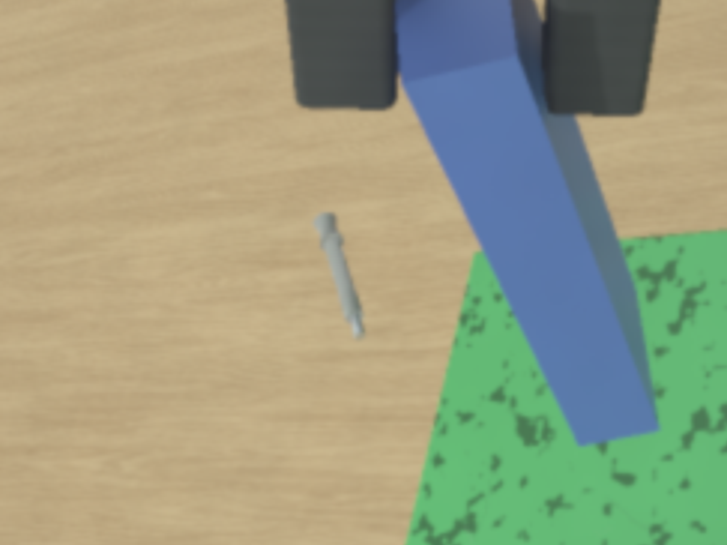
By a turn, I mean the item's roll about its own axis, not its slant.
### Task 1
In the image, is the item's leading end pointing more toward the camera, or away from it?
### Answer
Away
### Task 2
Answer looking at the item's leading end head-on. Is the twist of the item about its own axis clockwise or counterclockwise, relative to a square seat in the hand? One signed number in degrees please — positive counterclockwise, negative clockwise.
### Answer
-6
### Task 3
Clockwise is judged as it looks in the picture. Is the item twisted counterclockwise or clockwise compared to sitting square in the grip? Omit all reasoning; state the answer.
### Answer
Counterclockwise
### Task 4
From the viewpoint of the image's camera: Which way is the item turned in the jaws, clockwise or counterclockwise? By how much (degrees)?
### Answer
Counterclockwise, 6°
